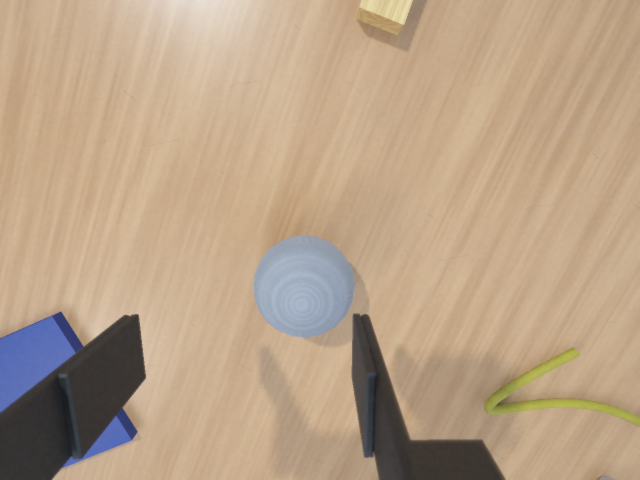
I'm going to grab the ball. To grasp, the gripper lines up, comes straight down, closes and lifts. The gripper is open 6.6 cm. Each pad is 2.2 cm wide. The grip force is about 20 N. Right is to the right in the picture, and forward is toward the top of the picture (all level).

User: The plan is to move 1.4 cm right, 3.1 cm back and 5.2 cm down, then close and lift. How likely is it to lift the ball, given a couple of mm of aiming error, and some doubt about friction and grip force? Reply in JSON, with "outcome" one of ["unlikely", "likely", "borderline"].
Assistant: {"outcome": "unlikely"}
